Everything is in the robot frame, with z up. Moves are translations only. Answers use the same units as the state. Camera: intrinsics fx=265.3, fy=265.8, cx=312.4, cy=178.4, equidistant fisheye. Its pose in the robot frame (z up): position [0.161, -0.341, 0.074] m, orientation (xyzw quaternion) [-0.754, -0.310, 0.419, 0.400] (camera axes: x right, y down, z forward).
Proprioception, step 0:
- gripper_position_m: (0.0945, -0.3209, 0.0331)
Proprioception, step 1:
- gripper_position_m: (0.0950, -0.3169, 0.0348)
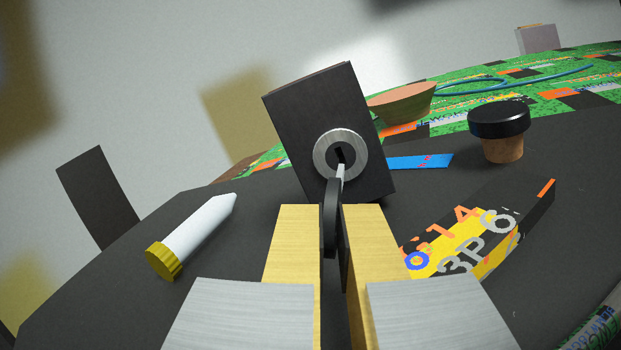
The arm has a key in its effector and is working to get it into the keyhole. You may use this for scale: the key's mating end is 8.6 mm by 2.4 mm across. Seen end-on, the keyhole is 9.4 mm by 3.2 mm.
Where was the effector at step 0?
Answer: (0.0945, -0.3209, 0.0331)
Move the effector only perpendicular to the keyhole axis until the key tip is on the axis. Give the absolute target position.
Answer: (0.0958, -0.3155, 0.0388)
